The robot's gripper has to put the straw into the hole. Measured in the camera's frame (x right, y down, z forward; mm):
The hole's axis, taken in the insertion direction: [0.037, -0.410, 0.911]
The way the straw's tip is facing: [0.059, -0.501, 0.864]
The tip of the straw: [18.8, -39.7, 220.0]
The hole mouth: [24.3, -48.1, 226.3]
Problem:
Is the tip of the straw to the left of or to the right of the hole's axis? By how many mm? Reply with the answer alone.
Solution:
5.1 mm left
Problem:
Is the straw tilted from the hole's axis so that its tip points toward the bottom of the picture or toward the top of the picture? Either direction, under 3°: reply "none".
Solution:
up
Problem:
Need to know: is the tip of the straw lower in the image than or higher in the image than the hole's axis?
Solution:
lower
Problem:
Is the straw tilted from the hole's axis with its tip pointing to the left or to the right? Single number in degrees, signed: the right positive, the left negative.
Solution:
1
